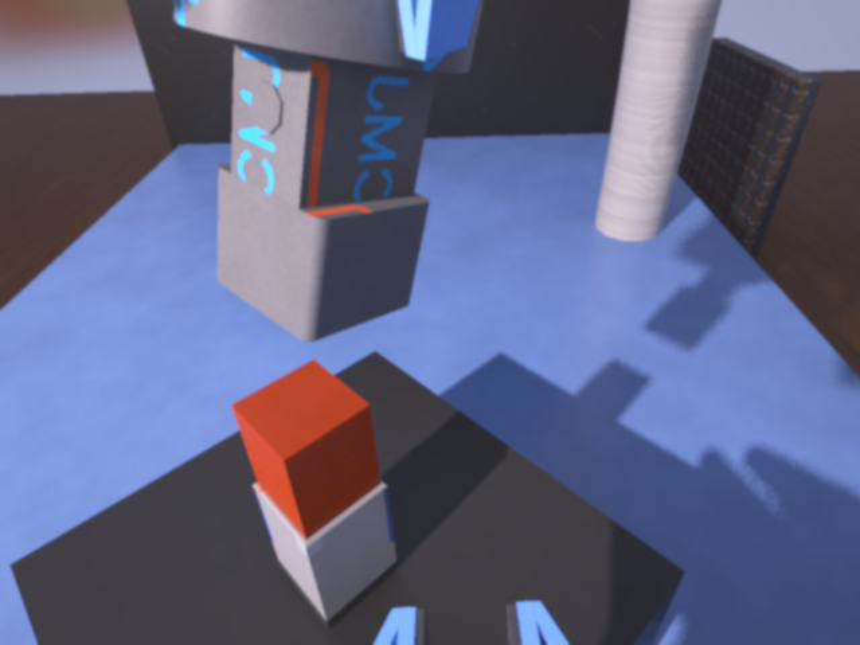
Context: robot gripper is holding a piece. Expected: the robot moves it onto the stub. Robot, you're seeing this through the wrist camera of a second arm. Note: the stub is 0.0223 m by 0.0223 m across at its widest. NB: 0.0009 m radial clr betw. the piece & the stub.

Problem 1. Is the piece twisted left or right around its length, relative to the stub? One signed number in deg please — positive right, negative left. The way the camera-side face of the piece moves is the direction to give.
7
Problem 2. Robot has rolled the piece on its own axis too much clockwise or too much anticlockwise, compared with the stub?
anticlockwise
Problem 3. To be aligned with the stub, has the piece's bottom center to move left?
Yes
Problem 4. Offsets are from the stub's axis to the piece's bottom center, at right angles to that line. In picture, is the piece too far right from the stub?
Yes
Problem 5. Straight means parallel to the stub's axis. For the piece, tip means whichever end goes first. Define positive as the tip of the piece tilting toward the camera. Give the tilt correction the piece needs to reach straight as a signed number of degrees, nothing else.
-4
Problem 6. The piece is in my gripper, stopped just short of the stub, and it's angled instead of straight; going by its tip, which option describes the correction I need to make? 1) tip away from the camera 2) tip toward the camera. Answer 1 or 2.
1
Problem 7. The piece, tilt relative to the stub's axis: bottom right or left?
Left
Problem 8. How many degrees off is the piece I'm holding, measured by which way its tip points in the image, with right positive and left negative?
-15°
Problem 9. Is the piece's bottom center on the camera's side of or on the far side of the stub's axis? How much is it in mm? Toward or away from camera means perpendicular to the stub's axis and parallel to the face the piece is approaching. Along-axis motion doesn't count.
0 mm
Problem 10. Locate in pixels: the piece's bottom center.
(316, 293)
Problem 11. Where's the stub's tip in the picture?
(300, 404)
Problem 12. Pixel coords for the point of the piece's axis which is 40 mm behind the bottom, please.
(339, 76)
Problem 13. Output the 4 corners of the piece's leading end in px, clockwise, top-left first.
(212, 279), (323, 254), (413, 305), (306, 345)
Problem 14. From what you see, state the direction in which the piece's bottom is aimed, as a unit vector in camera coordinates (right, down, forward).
[-0.19, 0.86, 0.47]
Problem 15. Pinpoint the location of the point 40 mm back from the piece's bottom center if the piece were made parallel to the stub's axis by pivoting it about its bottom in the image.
(276, 77)
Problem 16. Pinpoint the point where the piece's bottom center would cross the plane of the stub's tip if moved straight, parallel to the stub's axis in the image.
(335, 396)
